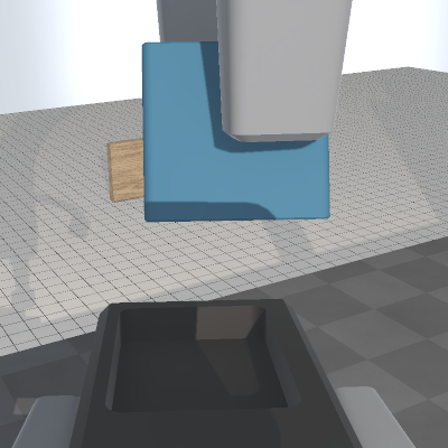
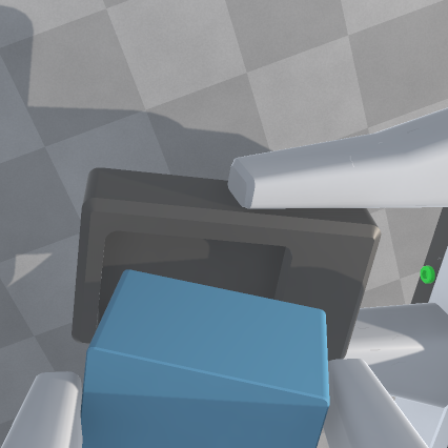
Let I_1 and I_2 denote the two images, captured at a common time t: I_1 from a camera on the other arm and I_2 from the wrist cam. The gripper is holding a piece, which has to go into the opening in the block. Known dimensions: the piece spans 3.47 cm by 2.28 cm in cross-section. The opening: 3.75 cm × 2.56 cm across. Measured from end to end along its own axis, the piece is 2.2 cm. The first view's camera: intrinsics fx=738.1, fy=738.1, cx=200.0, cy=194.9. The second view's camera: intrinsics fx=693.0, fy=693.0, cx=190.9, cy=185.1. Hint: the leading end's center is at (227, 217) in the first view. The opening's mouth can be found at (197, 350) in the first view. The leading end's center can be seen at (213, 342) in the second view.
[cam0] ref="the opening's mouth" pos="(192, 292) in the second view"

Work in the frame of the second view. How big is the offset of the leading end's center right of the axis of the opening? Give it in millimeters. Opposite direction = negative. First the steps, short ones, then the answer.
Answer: Leading end at (213, 342), opening at (192, 292)
Gap along the axis ≈ 21.1 mm
Pushed straight in, it lands at (204, 275)
Its miss has a component of 13.7 px right
Scale that way ≈ 4.93 px/mm
Offset = 13.7 / 4.93 = 2.8 mm
Answer: 2.8

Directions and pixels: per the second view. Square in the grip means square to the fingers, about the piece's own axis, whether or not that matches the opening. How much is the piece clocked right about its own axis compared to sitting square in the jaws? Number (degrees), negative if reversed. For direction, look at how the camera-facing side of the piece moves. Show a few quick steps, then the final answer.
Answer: Across its leading end, its midline runs from (116, 322) to (312, 363)
Square in the fingers, that would run from (116, 334) to (314, 351)
So it's rolled about 9° right
Answer: 9

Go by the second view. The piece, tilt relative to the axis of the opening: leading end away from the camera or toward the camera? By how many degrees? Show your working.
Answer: If it were straight, the piece would be seen about 39° from end-on
It's seen about 37° from end-on
Its rear end leans 39 - 37 = 2° toward the camera, so its leading end points away from the camera
Answer: Away, 2°

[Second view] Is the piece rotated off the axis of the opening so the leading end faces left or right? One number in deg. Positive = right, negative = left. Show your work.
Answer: Leading end at (213, 342)
20 mm back along its center line: (197, 424)
If it were straight, that would be at (225, 428)
The difference has a component of 27.2 px left
At about 6.75 px/mm, that's 27.2 / 6.75 = 4.0 mm
Its rear end leans asin(4.0 / 20) = 12° that way, so its leading end points right
Answer: 12

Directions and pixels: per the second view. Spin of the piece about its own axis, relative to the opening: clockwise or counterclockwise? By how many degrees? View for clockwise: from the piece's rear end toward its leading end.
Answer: 0°

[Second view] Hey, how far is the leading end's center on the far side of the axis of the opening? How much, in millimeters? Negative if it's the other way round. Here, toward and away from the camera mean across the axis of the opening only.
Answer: -3.7

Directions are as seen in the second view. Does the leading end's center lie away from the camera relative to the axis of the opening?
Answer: No

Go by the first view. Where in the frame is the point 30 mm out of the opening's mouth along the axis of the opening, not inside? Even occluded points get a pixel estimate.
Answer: (196, 154)

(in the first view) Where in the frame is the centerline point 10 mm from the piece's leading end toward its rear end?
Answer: (225, 147)

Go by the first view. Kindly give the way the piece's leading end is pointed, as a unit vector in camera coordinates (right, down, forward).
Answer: [0.02, 1.00, -0.01]

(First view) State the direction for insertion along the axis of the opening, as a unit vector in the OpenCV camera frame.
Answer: [0.01, 0.98, 0.20]

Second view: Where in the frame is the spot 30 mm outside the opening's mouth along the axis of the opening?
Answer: (203, 397)

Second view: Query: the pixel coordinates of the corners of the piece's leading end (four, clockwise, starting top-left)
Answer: (123, 267), (327, 309), (298, 413), (110, 372)

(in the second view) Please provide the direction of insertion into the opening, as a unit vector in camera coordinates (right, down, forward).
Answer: [-0.06, -0.43, 0.90]

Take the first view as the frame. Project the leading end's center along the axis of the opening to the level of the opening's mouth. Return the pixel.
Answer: (226, 354)
